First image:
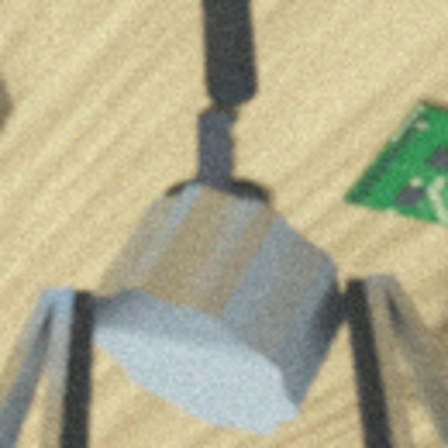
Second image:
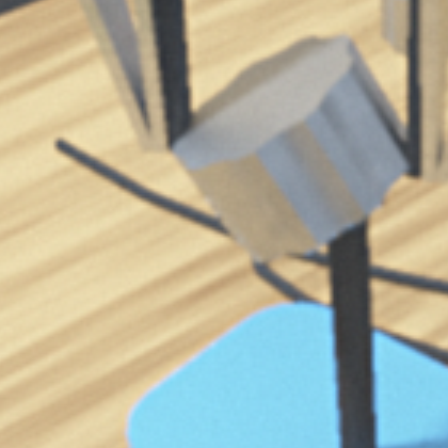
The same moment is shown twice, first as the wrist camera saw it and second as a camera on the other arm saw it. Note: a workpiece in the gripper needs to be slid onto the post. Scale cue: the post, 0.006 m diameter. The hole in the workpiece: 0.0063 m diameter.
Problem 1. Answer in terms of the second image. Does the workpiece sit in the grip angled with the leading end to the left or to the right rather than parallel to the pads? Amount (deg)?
right, 29°
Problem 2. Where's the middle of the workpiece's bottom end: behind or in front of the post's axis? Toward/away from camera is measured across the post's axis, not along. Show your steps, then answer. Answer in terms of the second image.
The second image: leading end at (325, 194), post at (347, 219)
The first image: leading end at (247, 262), post at (231, 89)
Let g be the gap along the axis, d the offset away from the second image's camera, and s the offset to the right in the second image
s ≈ -2.5 mm
In the second image it looks 3.1 mm out along the axis: 0.81 g + 0.59 d = 3.1
In the first image it looks 19.2 mm out along the axis: 0.74 g - 0.66 d - 0.15 s = 19.2
Solving: g = 13.5 mm, d = -13.3 mm
Answer: in front
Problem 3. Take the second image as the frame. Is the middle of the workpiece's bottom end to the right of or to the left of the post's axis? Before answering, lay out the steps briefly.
Leading end at (325, 194), post at (347, 219)
Gap along the axis ≈ 13.5 mm
Pushed straight on, it lands at (331, 282)
Its miss has a component of 19.2 px to the left
Scale that way ≈ 7.6 px/mm
Offset = 19.2 / 7.6 = 2.5 mm
Answer: left
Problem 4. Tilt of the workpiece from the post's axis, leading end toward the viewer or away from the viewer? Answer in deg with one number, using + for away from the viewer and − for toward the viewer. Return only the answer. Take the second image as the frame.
-7
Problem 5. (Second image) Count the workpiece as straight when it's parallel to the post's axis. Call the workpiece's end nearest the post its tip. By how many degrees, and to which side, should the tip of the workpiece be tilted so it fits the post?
28° to the left
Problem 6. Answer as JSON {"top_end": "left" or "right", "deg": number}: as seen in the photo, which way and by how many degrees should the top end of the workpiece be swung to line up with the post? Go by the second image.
{"top_end": "right", "deg": 28}
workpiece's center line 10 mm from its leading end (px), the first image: (206, 332)
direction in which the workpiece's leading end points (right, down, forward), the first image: [0.47, -0.73, 0.50]
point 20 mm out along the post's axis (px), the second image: (340, 88)
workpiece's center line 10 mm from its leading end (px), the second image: (282, 128)
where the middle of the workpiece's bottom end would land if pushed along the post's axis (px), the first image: (241, 166)
